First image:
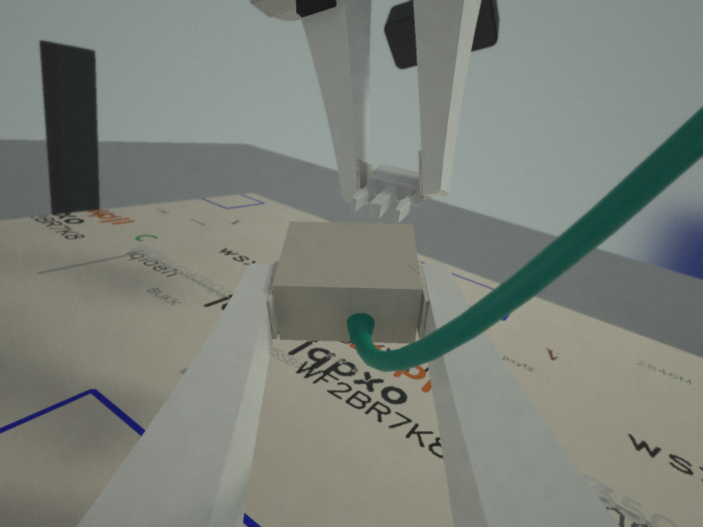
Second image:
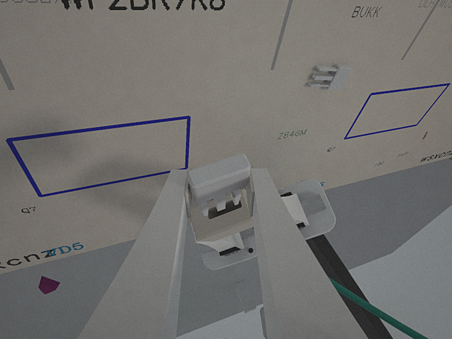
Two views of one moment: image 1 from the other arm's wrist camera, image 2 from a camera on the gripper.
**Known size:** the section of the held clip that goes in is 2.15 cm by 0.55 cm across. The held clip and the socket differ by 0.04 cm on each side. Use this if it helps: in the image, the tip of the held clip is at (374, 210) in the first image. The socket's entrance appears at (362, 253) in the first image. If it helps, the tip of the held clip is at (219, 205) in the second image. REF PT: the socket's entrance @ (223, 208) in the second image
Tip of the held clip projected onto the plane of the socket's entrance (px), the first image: (375, 246)
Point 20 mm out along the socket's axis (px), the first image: (363, 221)
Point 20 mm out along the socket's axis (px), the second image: (213, 204)

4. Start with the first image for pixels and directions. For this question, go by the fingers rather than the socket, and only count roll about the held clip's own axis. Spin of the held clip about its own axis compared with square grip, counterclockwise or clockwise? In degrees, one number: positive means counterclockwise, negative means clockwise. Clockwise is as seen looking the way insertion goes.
+20

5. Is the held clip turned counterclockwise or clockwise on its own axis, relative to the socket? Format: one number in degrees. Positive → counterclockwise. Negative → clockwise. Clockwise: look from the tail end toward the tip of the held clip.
+5
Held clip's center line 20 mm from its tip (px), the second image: (219, 190)

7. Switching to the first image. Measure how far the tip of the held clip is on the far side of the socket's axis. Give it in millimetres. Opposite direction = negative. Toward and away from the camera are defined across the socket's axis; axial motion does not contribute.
-2.6

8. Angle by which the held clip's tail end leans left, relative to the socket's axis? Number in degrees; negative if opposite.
-20

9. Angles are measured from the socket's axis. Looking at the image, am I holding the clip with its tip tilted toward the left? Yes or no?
Yes
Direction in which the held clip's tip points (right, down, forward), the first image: [-0.39, 0.46, -0.80]
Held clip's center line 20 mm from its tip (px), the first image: (391, 193)
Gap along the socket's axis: 23.2 mm
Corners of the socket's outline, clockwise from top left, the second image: (206, 210), (238, 197), (242, 207), (208, 219)

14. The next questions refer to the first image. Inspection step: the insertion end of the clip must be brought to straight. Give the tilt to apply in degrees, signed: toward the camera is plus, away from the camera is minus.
-8°

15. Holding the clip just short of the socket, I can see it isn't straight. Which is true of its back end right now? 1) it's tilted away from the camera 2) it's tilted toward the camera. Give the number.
1
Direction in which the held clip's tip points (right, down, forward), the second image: [-0.01, 0.45, 0.89]
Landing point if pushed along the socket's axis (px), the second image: (231, 210)

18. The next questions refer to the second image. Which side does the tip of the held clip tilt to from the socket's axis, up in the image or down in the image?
Down
